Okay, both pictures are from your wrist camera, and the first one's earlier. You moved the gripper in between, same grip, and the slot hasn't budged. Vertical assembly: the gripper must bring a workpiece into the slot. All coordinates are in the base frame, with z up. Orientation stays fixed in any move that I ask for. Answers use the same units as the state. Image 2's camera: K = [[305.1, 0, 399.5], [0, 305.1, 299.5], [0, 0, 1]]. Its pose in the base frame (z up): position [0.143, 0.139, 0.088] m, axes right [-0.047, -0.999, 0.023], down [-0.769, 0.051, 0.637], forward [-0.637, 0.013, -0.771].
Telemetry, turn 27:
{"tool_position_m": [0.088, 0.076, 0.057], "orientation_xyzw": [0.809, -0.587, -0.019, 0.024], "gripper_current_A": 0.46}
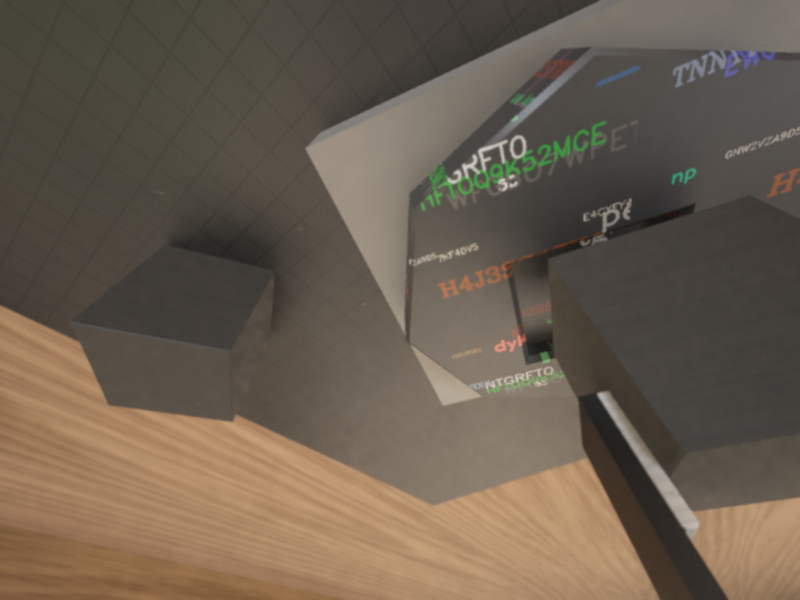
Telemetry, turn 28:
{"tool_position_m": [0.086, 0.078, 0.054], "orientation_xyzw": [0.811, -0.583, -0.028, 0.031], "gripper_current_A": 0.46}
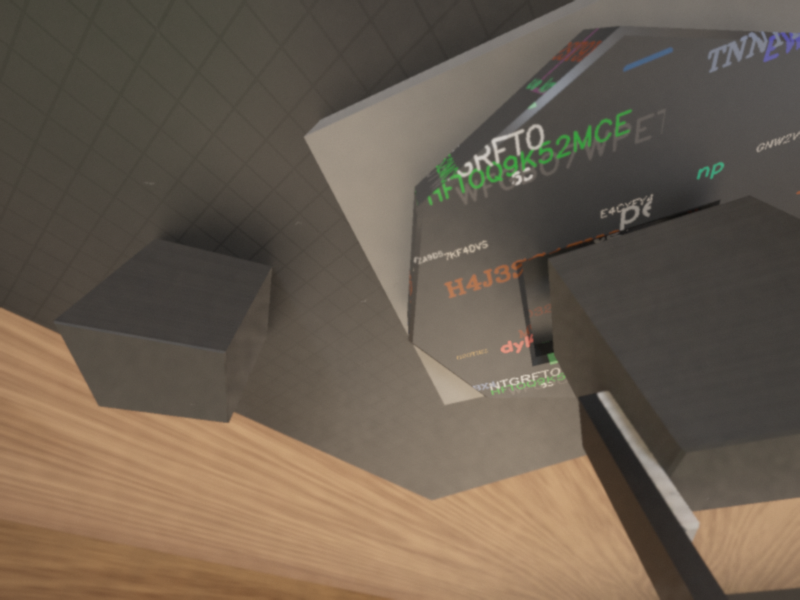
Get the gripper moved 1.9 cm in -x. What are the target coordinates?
[0.067, 0.078, 0.054]
